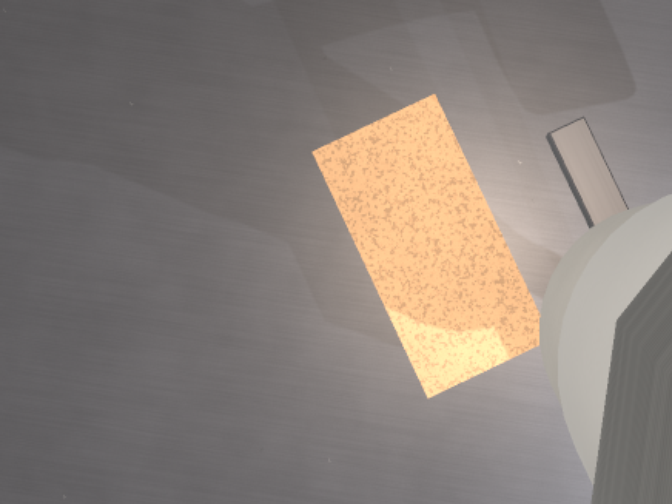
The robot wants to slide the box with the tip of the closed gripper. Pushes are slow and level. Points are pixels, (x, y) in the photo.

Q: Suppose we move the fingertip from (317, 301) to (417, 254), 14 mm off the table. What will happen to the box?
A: It slides along with almost no turn.
